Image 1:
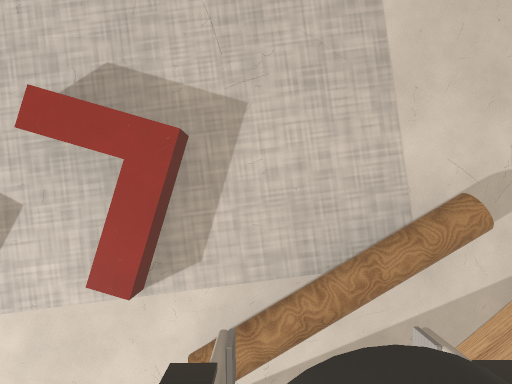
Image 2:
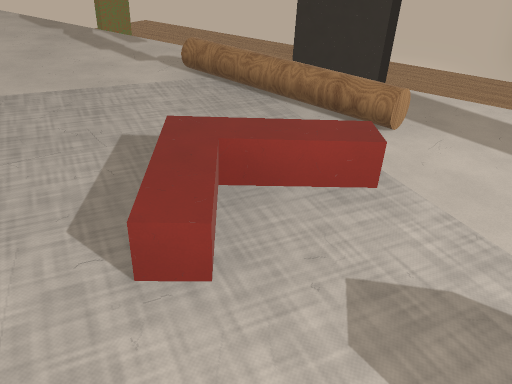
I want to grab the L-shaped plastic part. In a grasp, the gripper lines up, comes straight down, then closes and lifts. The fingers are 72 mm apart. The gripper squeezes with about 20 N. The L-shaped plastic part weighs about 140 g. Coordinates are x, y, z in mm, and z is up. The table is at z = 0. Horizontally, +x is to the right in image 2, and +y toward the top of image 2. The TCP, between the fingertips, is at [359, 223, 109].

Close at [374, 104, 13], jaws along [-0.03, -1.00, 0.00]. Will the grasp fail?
No.
